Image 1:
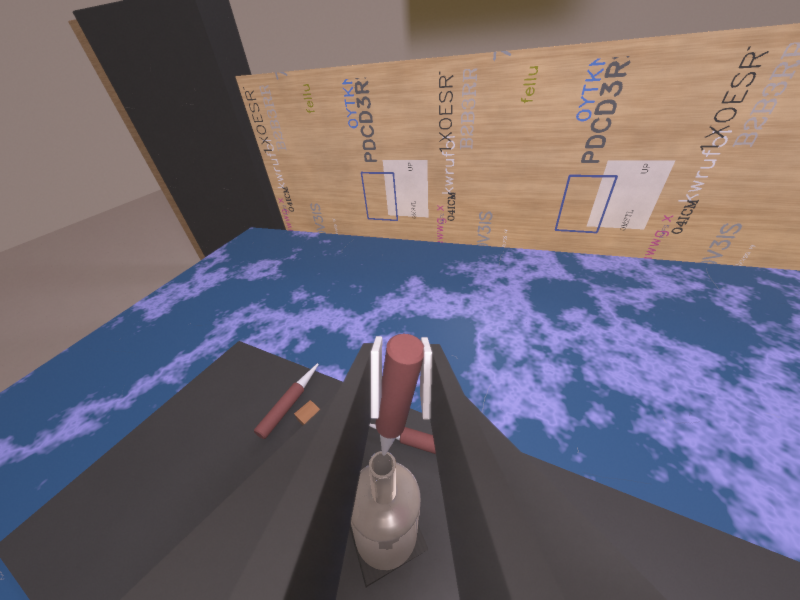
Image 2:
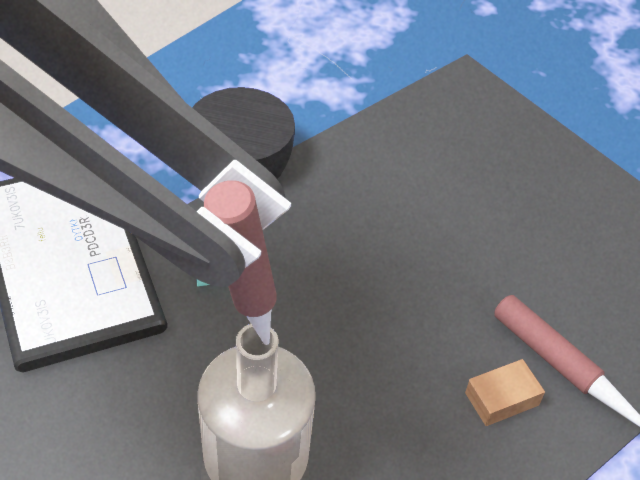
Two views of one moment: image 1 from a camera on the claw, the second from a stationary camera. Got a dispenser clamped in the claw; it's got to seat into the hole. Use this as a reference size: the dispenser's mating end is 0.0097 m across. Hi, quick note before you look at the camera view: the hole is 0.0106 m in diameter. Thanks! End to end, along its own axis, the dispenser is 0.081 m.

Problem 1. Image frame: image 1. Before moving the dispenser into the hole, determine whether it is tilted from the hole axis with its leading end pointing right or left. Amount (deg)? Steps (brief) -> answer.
Leading end at [384, 453]
50 mm back along its center line: [395, 398]
If it were straight, that would be at [381, 388]
The difference has a component of 13.6 px right
At about 2.57 px/mm, that's 13.6 / 2.57 = 5.3 mm
Its back end leans asin(5.3 / 50) = 6° that way, so its leading end points left
Answer: Left, 6°
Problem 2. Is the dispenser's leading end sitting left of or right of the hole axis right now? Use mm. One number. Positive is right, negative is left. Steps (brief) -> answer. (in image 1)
Leading end at [384, 453], hole at [382, 464]
Gap along the axis ≈ 3.1 mm
Pushed straight in, it lands at [384, 456]
Its miss has a component of 2.2 px right
Scale that way ≈ 2.04 px/mm
Offset = 2.2 / 2.04 = 1.1 mm
Answer: 1.1
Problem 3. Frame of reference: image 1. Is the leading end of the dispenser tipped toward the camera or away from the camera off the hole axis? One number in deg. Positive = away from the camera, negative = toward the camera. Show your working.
Leading end at [384, 453]
50 mm back along its center line: [395, 398]
If it were straight, that would be at [381, 388]
The difference has a component of 10.0 px toward the camera
At about 2.15 px/mm, that's 10.0 / 2.15 = 4.7 mm
Its back end leans asin(4.7 / 50) = 5° that way, so its leading end points away from the camera
Answer: 5
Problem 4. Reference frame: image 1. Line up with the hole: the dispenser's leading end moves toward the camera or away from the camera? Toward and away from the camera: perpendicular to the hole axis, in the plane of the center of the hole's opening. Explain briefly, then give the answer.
Image 1: leading end at [384, 453], hole at [382, 464]
Image 2: leading end at [266, 342], hole at [257, 340]
Let g be the gap along the axis, d the offset away from image 1's camera, and s the offset to the right in image 1
s ≈ 1.1 mm
In image 1 it looks 4.5 mm out along the axis: 0.43 g + 0.9 d - 0.01 s = 4.5
In image 2 it looks -0.4 mm out along the axis: 0.49 g - 0.31 d - 0.82 s = -0.4
Solving: g = 3.2 mm, d = 3.5 mm
Answer: Toward
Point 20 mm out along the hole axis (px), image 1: [381, 442]
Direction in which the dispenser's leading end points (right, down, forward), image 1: [-0.12, 0.75, 0.65]
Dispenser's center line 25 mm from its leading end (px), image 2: [256, 305]
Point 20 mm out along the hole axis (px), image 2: [257, 307]
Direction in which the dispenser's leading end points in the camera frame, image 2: [0.07, 0.51, 0.85]
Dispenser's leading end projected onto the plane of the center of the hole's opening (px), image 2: [266, 346]
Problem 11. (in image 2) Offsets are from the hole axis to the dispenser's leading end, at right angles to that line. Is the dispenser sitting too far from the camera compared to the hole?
No
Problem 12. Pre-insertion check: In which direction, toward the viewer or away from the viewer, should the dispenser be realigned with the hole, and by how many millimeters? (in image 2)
Away from the viewer, 2.2 mm
